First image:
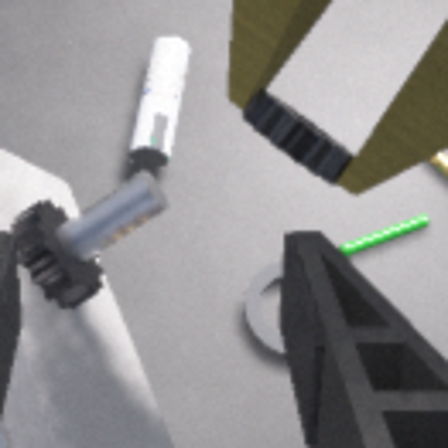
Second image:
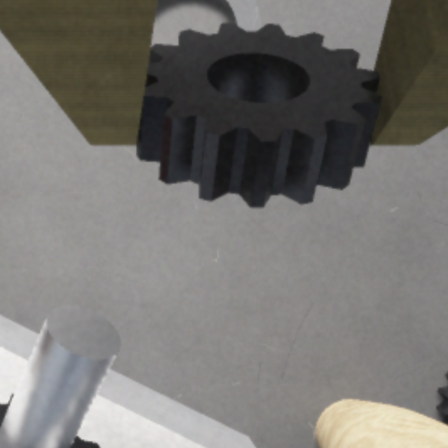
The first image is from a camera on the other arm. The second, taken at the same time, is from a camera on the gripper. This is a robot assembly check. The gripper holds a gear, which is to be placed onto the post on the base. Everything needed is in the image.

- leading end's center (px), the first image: (288,150)
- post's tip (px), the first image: (155,189)
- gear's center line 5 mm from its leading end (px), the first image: (302,132)
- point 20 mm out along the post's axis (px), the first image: (228,141)
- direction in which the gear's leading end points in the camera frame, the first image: [-0.58, 0.80, 0.14]
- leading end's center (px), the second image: (248,141)
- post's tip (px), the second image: (83,331)
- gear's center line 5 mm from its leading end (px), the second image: (254,99)
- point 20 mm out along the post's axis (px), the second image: (143,202)
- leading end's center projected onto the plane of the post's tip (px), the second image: (145,340)
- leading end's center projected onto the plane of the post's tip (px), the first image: (177,221)

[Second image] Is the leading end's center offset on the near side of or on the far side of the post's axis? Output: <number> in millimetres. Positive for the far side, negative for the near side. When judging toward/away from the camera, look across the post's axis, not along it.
+4.4

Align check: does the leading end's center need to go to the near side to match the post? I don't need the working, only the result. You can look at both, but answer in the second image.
yes

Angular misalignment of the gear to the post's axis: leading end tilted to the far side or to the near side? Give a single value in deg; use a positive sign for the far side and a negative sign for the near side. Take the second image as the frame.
+8.2

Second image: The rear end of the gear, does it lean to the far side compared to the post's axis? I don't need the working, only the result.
no

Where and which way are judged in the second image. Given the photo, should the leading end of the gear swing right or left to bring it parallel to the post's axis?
left
